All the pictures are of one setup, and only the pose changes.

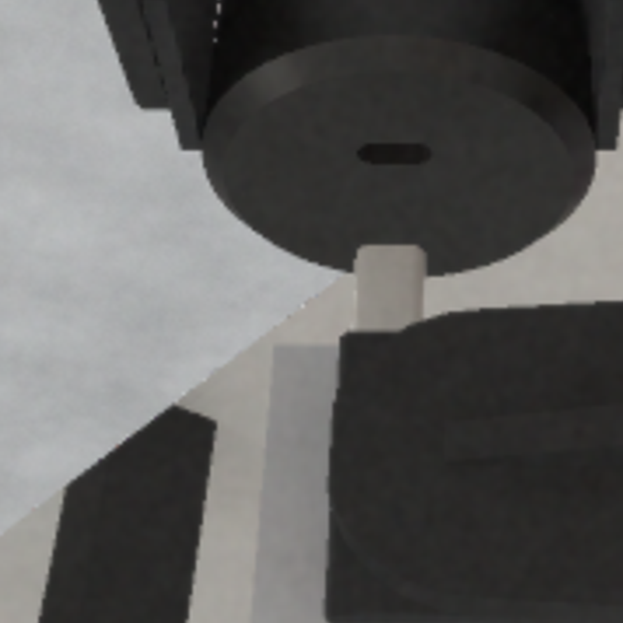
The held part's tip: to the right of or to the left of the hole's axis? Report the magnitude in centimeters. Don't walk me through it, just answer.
0.0 cm
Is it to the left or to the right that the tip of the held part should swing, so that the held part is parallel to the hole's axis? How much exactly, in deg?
0°
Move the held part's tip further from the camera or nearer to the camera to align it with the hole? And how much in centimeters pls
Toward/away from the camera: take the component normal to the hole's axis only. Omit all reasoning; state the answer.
0.0 cm
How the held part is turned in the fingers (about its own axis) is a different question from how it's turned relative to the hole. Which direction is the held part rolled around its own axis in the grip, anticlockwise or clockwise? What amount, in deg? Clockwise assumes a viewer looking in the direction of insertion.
0°
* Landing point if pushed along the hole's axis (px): (394, 153)

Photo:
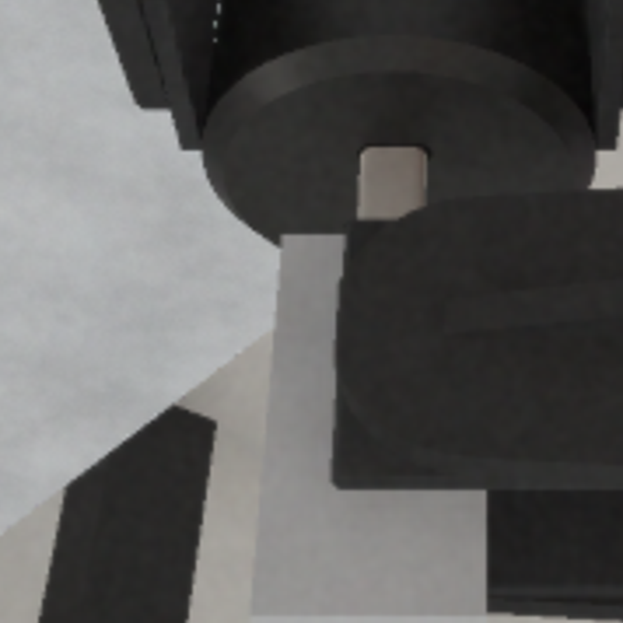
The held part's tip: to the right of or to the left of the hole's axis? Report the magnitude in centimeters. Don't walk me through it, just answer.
0.0 cm
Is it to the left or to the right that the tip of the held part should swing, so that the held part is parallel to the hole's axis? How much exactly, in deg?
0°
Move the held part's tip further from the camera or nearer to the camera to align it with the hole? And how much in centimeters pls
0.0 cm
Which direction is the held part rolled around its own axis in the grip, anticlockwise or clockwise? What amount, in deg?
0°
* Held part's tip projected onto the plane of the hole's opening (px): (393, 153)

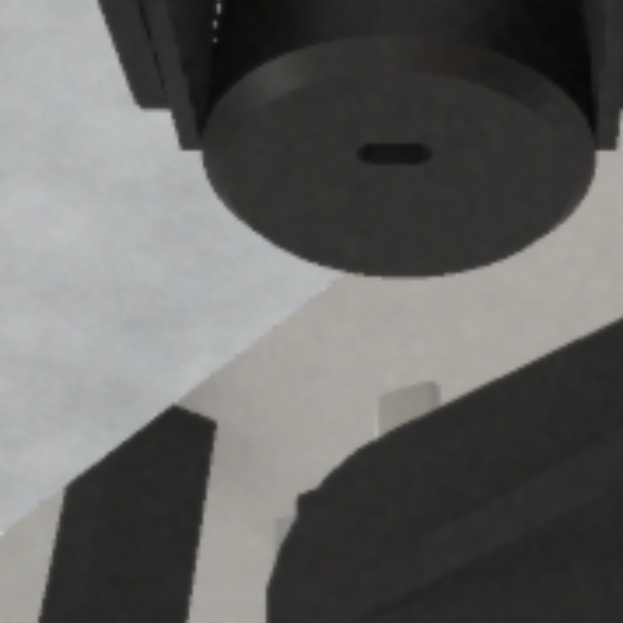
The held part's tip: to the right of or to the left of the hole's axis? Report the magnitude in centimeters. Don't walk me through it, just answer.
Right, 0.2 cm
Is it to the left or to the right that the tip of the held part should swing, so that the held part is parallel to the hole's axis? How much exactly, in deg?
Right, 5°
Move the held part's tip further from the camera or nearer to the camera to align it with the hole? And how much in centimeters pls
Nearer, 0.3 cm
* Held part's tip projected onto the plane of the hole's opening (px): (414, 172)

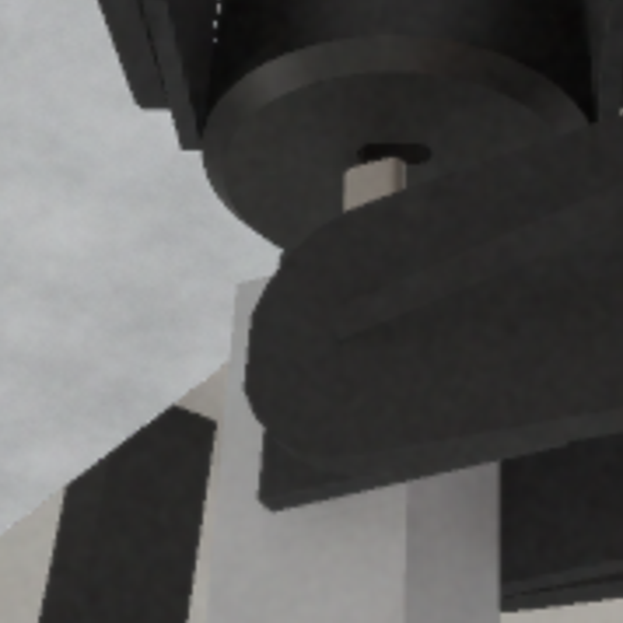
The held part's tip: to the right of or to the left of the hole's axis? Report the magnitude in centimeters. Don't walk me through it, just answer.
Left, 0.2 cm
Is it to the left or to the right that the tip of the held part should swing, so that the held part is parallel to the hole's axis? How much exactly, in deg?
0°
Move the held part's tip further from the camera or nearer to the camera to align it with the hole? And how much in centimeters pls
Nearer, 0.2 cm
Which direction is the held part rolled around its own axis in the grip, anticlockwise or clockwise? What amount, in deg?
0°
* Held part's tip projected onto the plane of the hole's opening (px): (375, 166)

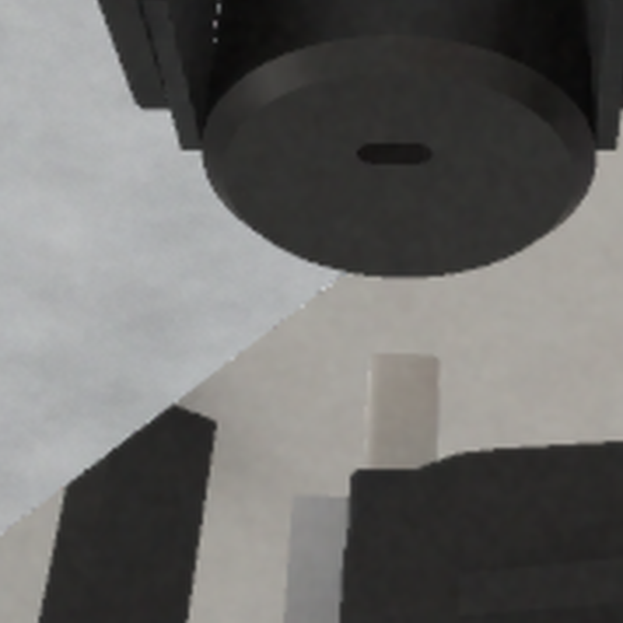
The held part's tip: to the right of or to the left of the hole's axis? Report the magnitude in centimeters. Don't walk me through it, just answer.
Right, 0.1 cm
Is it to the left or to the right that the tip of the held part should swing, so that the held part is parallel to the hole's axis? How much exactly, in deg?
0°
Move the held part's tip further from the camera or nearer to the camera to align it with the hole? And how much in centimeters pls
0.0 cm
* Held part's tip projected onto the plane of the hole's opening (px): (411, 155)

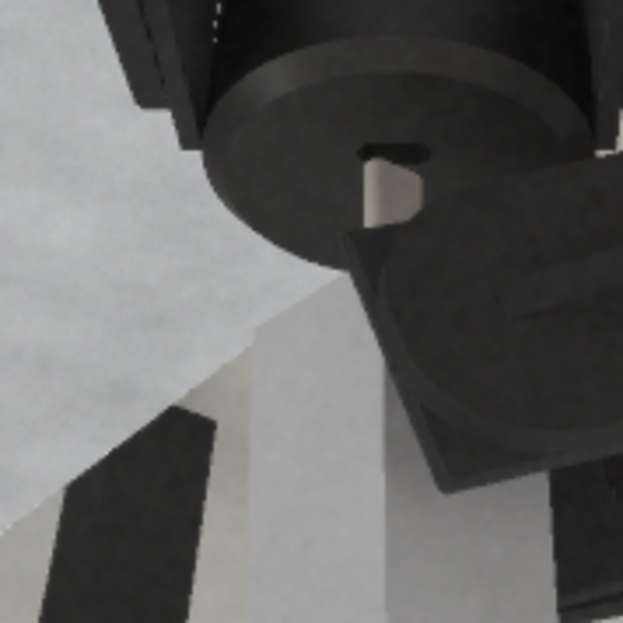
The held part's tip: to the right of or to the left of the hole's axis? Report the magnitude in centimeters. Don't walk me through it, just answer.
0.0 cm
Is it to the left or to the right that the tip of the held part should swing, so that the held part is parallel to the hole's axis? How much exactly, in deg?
Right, 3°
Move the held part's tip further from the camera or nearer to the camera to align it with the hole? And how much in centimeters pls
Further, 0.3 cm
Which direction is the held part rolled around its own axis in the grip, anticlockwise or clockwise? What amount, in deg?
Clockwise, 29°
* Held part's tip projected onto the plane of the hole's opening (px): (394, 131)
